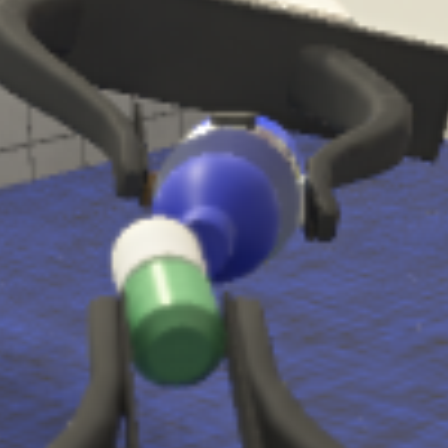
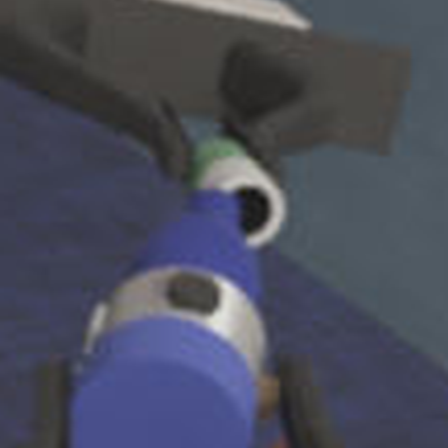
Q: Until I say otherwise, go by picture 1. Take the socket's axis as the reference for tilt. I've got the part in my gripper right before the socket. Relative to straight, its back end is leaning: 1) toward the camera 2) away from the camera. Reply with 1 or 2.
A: 2

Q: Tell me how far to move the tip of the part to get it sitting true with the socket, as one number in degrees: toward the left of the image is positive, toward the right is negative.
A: -9.3°

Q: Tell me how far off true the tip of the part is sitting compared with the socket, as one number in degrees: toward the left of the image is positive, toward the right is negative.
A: 9.3°

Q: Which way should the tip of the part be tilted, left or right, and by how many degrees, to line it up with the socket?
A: Right, 9.3 degrees

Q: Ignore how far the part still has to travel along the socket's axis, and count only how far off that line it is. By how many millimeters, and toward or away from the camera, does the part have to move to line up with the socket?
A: 1.7 mm toward the camera.

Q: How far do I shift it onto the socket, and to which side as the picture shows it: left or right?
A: 5.1 mm to the left

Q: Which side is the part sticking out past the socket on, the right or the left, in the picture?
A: right
